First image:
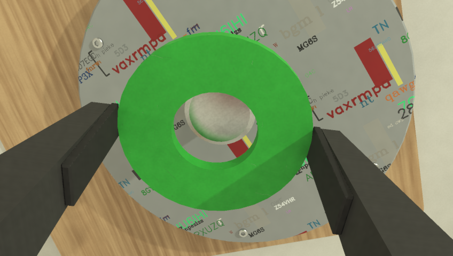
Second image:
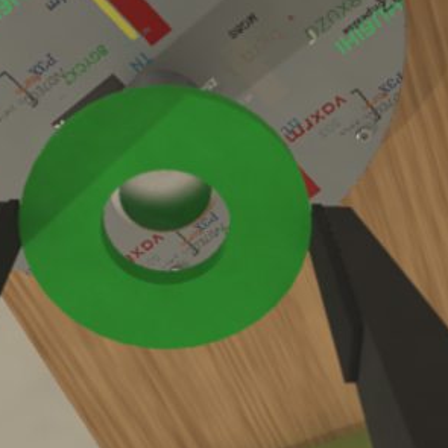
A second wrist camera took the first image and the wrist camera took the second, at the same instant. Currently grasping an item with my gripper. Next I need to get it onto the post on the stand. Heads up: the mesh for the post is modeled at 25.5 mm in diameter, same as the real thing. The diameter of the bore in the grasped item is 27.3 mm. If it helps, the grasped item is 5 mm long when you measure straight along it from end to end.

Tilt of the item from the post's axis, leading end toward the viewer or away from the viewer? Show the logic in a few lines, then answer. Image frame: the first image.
Leading end at (215, 126)
10 mm back along its center line: (213, 141)
If it were straight, that would be at (211, 138)
The difference has a component of 1.8 px away from the viewer
At about 3.05 px/mm, that's 1.8 / 3.05 = 0.6 mm
Its tail end leans asin(0.6 / 10) = 3° that way, so its leading end points toward the viewer
Answer: toward

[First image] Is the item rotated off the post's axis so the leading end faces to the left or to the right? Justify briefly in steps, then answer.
Leading end at (215, 126)
10 mm back along its center line: (213, 141)
If it were straight, that would be at (211, 138)
The difference has a component of 3.0 px to the right
At about 3.34 px/mm, that's 3.0 / 3.34 = 0.9 mm
Its tail end leans asin(0.9 / 10) = 5° that way, so its leading end points to the left
Answer: left
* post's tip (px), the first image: (219, 113)
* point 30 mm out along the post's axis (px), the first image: (207, 148)
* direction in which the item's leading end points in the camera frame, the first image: [0.02, -0.44, 0.90]
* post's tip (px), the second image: (165, 192)
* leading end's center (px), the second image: (166, 216)
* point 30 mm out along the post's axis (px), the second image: (170, 285)
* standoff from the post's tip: 10.2 mm
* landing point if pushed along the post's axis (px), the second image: (165, 189)
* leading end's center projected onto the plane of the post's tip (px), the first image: (219, 116)
